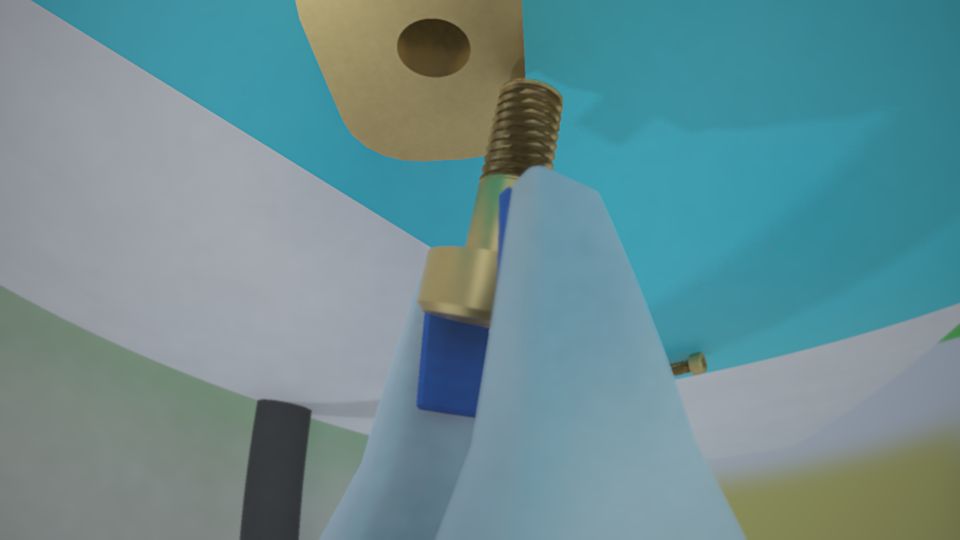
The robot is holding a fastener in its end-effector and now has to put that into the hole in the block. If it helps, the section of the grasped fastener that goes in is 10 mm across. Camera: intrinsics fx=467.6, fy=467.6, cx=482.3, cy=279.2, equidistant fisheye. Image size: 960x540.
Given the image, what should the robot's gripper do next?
Swing the fastener's back end 9° to the right and 19° nearer to the camera, pivoting on its tip. Move the fastener 15 mm to the left and 4 mm nearer to the camera. Then slide it straight in.
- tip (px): (531, 95)
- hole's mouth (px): (433, 49)
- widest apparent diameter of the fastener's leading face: 64 px
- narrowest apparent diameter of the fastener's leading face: 33 px
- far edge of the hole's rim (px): (434, 77)
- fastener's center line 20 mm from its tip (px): (507, 219)
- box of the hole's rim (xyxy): [396, 18, 470, 77]
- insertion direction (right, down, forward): [0.04, -0.89, 0.46]
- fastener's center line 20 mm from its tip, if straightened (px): (536, 200)
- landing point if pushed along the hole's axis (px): (531, 77)
